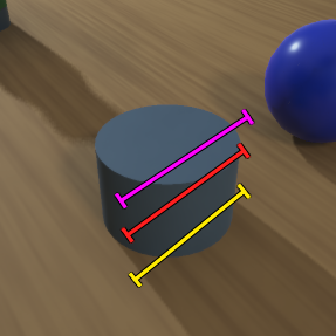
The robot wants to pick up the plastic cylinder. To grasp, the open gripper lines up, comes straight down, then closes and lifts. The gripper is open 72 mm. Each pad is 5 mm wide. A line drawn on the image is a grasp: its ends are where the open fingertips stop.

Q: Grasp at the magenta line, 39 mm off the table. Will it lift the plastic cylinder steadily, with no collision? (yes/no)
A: no
